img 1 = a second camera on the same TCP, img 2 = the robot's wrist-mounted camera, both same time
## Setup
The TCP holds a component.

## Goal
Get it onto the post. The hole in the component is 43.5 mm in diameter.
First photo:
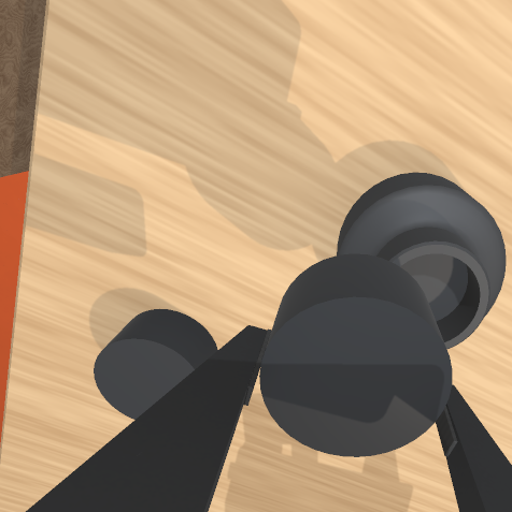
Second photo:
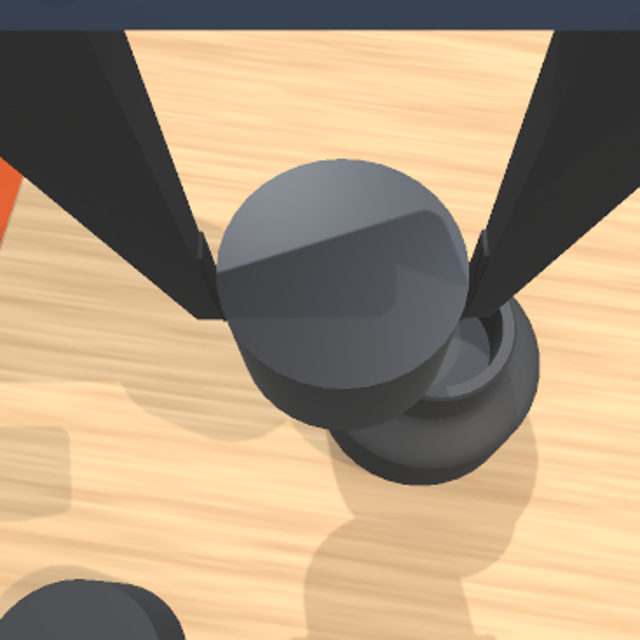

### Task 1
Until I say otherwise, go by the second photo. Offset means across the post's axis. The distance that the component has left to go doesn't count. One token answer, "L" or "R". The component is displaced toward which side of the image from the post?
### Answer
L
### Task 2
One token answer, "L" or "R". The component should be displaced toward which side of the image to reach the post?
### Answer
R
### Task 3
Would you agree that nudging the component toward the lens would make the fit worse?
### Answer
Yes
